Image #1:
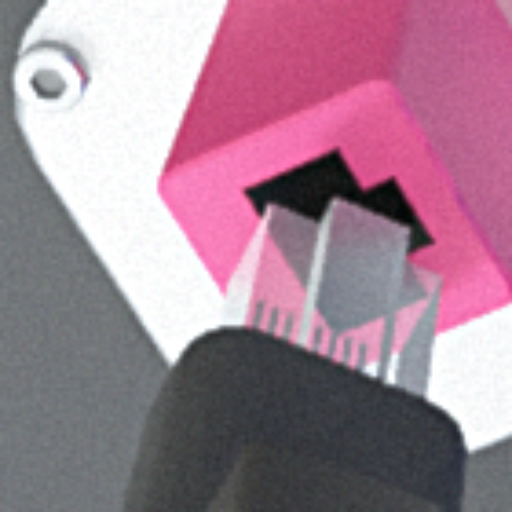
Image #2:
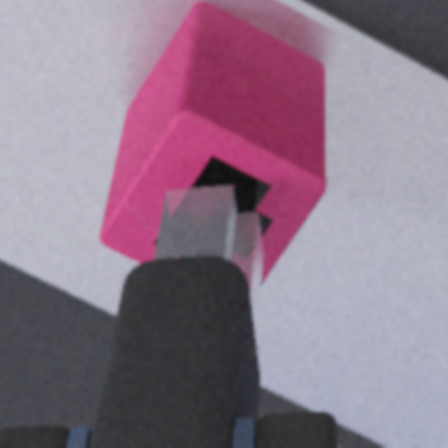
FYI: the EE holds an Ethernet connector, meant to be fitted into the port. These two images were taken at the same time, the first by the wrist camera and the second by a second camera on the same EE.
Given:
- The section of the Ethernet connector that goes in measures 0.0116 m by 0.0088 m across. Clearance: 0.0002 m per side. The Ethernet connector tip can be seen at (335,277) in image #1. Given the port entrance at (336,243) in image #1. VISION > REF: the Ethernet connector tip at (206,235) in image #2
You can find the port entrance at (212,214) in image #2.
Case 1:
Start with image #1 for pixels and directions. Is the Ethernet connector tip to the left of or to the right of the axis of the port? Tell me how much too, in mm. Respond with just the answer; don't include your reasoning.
right, 0.5 mm

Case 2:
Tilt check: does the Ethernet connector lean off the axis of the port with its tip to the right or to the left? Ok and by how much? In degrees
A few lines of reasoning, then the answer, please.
Tip at (335,277)
10 mm back along its center line: (317,378)
If it were straight, that would be at (311,372)
The difference has a component of 6.8 px to the right
At about 17.09 px/mm, that's 6.8 / 17.09 = 0.4 mm
Its back end leans asin(0.4 / 10) = 2° that way, so its tip points to the left
=> left, 2°

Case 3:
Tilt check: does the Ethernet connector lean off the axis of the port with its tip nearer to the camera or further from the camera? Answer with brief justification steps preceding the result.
Tip at (335,277)
10 mm back along its center line: (317,378)
If it were straight, that would be at (311,372)
The difference has a component of 4.8 px further from the camera
At about 14.36 px/mm, that's 4.8 / 14.36 = 0.3 mm
Its back end leans asin(0.3 / 10) = 2° that way, so its tip points nearer to the camera
=> nearer

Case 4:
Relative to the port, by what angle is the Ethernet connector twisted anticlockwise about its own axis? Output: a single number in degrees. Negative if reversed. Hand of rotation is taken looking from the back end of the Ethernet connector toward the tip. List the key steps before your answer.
Across its tip, its midline runs from (250,241) to (420,313)
Matched to the port, that would run from (289,207) to (381,347)
So it's rolled about 36° anticlockwise
=> +36
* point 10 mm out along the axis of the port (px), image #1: (312,334)
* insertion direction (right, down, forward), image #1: [0.05, -0.35, 0.93]
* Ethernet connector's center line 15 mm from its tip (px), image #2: (193,331)
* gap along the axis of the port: 2.7 mm
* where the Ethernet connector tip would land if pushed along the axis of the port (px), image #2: (207,220)
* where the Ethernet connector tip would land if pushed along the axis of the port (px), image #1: (341,254)

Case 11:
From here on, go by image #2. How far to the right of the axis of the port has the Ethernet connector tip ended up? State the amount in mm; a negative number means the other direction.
-0.4

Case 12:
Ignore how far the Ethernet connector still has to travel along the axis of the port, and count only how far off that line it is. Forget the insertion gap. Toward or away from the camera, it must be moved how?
Toward the camera
